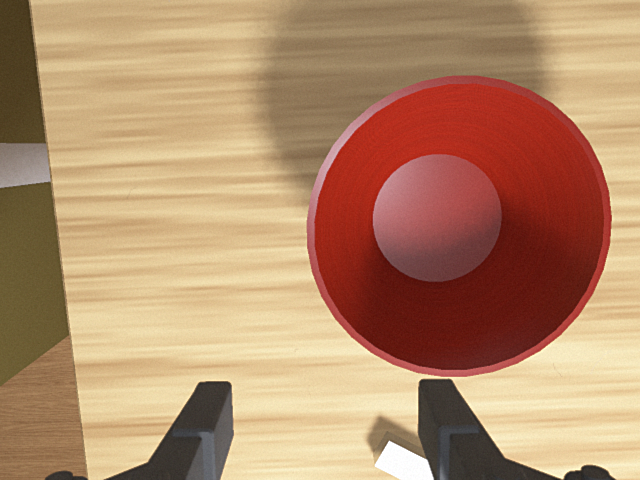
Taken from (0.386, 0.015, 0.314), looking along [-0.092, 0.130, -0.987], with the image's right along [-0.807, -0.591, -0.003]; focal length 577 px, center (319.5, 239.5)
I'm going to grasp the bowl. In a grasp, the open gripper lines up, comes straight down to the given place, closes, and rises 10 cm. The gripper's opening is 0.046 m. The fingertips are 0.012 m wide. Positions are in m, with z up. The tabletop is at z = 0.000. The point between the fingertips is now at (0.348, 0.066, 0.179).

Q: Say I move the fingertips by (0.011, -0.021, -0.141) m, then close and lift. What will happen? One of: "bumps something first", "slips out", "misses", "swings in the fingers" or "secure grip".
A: swings in the fingers

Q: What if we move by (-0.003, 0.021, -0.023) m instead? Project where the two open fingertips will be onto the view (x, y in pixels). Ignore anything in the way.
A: (212, 435) and (369, 433)

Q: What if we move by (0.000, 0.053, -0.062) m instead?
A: (176, 443) and (301, 442)
